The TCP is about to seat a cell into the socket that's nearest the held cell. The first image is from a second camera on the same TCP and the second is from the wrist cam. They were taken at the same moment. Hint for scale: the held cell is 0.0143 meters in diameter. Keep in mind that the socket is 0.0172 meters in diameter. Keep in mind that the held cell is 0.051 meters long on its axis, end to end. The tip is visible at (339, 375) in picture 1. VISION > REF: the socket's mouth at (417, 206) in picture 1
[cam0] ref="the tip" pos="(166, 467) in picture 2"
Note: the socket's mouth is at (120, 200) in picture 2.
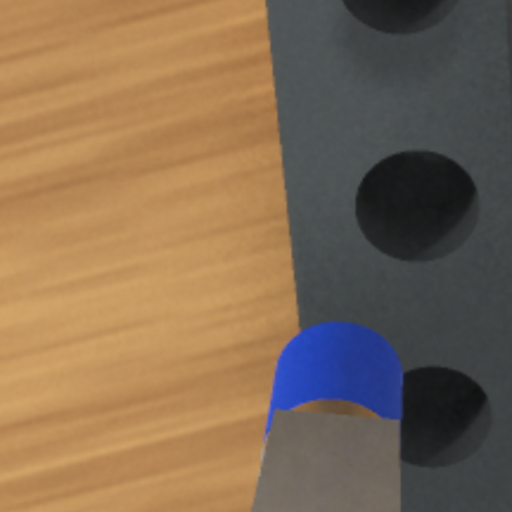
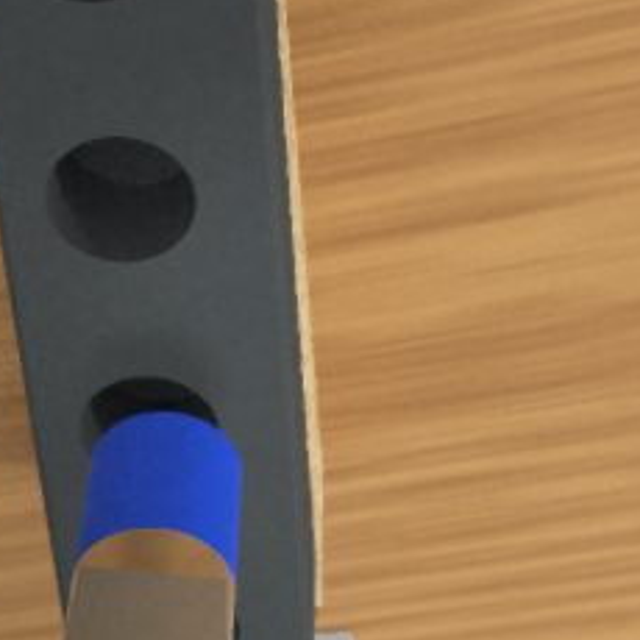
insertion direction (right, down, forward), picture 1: [-0.03, -0.35, 0.94]
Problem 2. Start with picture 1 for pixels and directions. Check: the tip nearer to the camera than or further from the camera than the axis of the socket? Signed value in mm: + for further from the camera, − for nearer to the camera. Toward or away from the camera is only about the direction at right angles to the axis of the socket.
0
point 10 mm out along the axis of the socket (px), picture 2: (112, 251)
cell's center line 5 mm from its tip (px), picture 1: (336, 400)
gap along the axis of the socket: 44 mm
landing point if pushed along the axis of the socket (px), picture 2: (193, 208)
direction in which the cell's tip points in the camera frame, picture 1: [-0.03, -0.35, 0.94]
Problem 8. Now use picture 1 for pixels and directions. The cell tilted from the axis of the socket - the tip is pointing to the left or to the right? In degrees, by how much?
0.0 deg
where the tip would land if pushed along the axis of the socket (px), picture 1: (357, 201)
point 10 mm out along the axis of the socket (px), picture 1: (416, 240)
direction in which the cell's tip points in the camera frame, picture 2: [0.00, -0.52, 0.85]
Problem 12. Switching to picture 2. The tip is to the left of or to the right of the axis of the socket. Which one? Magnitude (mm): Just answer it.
right, 8 mm
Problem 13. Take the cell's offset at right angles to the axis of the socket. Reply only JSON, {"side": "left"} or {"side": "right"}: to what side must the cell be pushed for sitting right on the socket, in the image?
{"side": "left"}
